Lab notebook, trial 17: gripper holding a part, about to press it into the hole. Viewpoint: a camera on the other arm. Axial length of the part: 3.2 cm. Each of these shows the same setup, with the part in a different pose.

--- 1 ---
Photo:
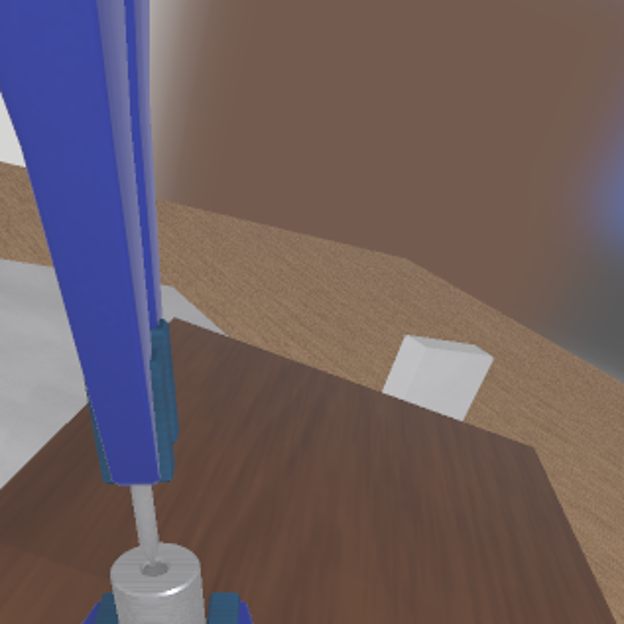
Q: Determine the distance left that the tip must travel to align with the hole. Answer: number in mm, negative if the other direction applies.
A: -0.3

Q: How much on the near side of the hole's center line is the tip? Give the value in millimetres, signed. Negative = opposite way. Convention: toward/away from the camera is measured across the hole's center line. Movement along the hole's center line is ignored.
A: 0.0
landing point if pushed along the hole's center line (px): (152, 567)

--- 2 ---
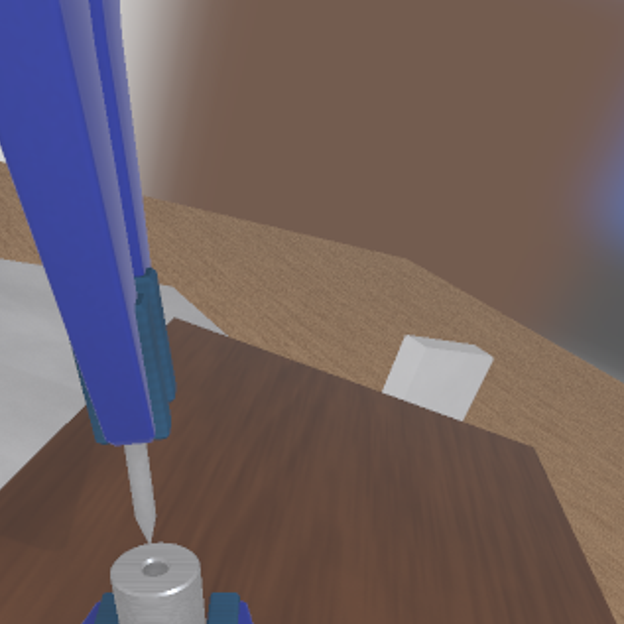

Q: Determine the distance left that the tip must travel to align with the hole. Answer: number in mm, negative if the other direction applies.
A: -0.2

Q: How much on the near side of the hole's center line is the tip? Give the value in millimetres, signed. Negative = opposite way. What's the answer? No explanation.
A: 2.7
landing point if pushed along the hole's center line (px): (154, 578)

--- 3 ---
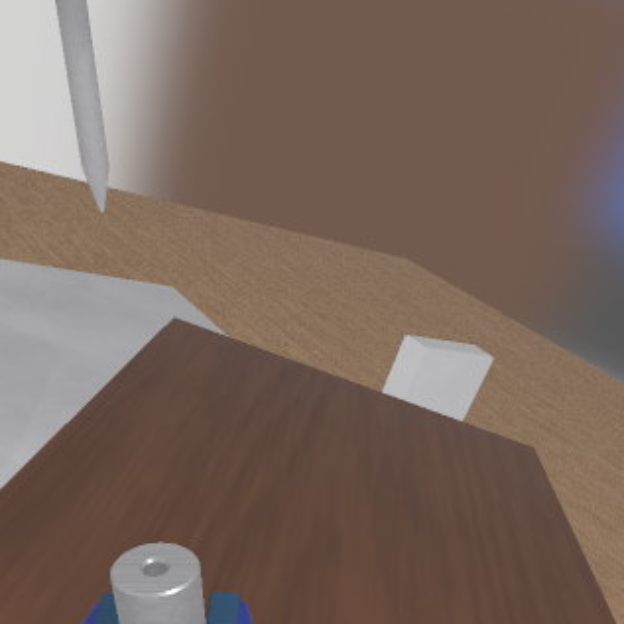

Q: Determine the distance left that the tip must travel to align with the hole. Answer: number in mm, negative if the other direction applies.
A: 0.0

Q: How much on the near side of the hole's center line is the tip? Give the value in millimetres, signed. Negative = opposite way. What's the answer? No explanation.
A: 0.0
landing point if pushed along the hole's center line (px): (155, 567)

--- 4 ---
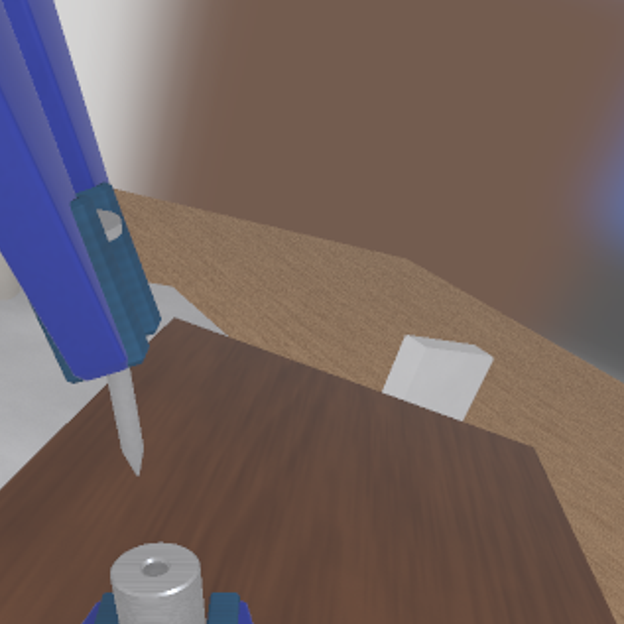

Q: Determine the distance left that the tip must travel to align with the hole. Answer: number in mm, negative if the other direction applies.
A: -0.5

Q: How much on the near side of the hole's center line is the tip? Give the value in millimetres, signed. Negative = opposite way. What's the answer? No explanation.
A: 1.1
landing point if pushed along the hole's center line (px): (152, 571)

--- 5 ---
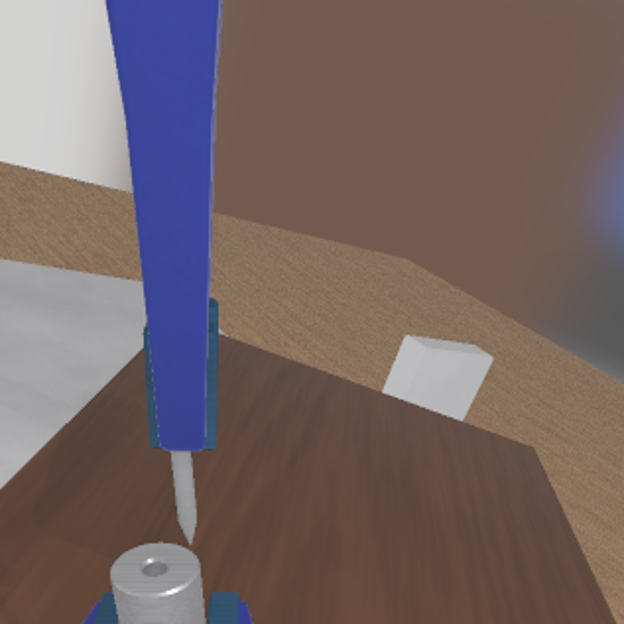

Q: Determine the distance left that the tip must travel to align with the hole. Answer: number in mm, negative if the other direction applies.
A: 5.7

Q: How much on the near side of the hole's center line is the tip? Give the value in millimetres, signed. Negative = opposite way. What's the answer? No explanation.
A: -3.3
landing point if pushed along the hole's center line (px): (191, 550)

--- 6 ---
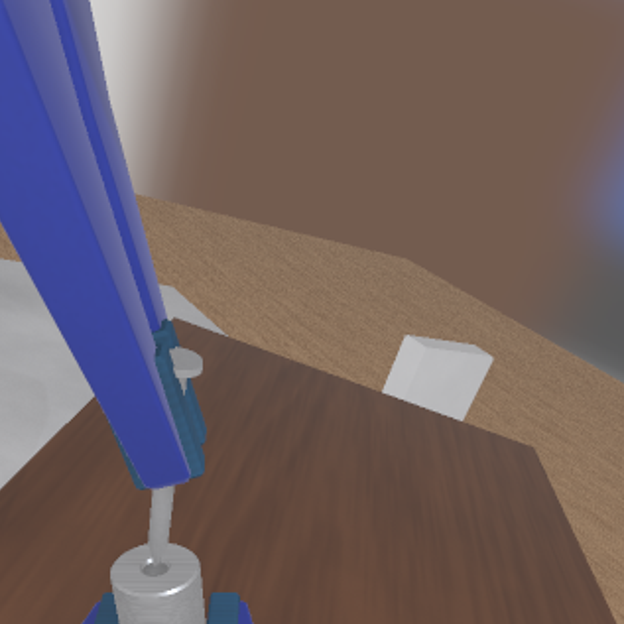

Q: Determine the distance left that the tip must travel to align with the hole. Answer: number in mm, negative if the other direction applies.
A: 0.1

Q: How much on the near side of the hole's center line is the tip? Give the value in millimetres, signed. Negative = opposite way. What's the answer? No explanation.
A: 1.6
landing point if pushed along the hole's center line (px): (156, 573)

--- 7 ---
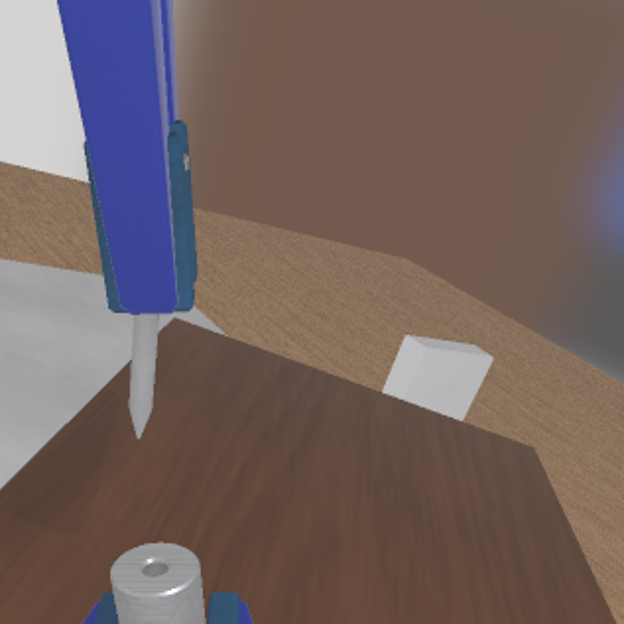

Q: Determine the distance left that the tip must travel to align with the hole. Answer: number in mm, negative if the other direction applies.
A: 0.3

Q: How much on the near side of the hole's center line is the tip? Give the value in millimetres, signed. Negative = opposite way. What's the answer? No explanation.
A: 1.9
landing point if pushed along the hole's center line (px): (158, 574)

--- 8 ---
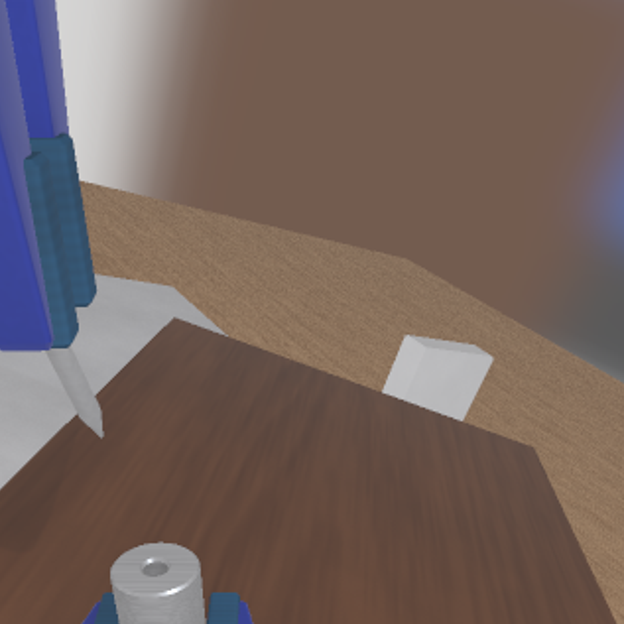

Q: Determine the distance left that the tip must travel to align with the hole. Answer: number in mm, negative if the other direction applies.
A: -4.3

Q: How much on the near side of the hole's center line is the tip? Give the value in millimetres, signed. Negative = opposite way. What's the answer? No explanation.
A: 0.3
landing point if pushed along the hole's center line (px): (126, 572)
